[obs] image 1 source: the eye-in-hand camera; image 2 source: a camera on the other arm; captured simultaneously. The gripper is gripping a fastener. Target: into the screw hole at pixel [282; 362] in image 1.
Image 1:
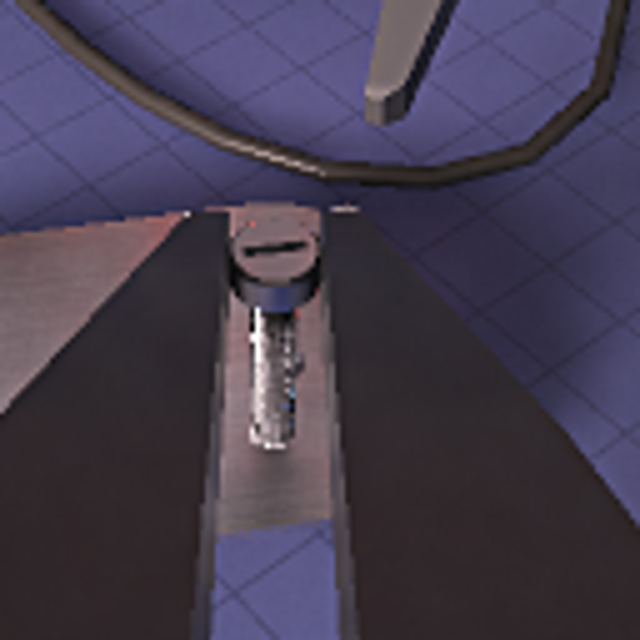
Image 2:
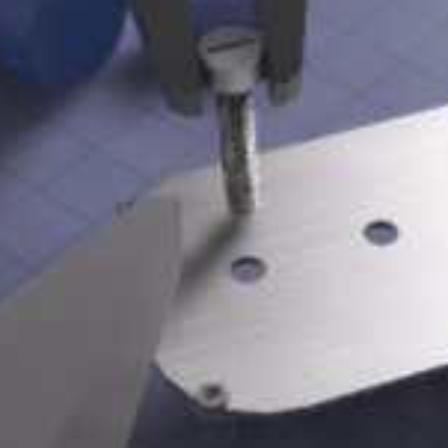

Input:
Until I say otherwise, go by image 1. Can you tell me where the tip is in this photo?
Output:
(273, 433)
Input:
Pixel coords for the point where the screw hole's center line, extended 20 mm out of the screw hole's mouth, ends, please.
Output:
(282, 242)
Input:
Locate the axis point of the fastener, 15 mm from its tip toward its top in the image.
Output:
(274, 345)
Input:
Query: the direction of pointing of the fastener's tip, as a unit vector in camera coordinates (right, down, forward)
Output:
[-0.01, 0.69, 0.73]
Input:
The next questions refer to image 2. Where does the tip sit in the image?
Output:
(242, 206)
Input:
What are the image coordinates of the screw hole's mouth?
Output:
(247, 269)
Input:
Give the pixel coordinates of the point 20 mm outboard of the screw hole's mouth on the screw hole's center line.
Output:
(241, 166)
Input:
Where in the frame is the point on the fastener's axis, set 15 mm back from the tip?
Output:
(236, 129)
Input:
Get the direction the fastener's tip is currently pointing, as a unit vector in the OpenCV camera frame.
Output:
[-0.01, 0.71, 0.71]
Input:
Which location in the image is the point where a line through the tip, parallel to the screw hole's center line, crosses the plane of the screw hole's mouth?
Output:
(243, 213)
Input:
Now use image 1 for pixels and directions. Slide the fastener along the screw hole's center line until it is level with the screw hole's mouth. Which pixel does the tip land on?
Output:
(273, 441)
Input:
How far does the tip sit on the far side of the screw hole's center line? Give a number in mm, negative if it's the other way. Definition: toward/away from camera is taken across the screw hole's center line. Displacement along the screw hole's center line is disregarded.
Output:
-11.4
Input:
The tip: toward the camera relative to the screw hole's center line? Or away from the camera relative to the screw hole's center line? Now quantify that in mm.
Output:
11.4 mm toward
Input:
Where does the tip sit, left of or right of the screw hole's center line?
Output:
left
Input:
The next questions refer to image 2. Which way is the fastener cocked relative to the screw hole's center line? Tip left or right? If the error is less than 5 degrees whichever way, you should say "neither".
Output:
neither
